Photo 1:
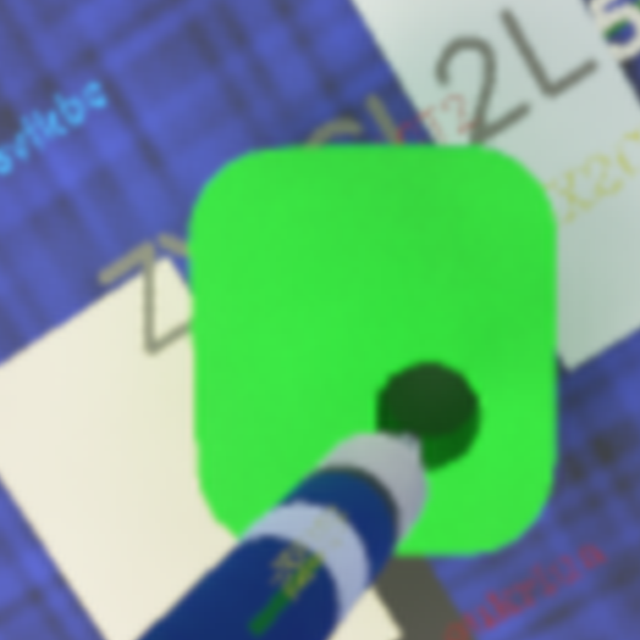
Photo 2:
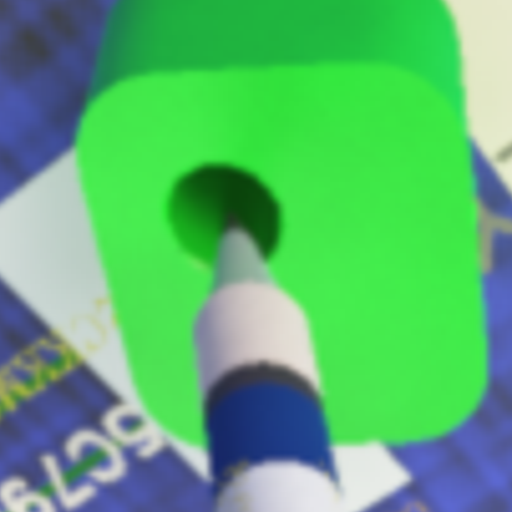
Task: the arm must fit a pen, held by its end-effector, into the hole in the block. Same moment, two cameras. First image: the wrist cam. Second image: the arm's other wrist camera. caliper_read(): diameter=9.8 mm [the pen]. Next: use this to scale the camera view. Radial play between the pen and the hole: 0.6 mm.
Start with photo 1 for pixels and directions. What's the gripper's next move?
Swing the pen's back end 8° right and 2° up in the image, pivoting on its leading end. Shift the pen 1.2 mm right and 1.8 mm up in the image. Then push it straight in.
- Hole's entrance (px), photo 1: (428, 416)
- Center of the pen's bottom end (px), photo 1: (415, 438)
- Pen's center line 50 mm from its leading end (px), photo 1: (306, 564)
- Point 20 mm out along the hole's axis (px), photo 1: (423, 448)
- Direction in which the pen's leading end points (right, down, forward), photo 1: [0.23, -0.31, 0.92]
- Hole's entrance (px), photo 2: (224, 220)
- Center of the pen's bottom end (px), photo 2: (231, 218)
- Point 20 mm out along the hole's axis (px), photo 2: (210, 329)
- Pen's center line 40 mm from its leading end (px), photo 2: (267, 440)
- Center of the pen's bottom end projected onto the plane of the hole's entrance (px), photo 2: (233, 202)
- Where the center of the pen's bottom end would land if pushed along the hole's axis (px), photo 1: (416, 433)
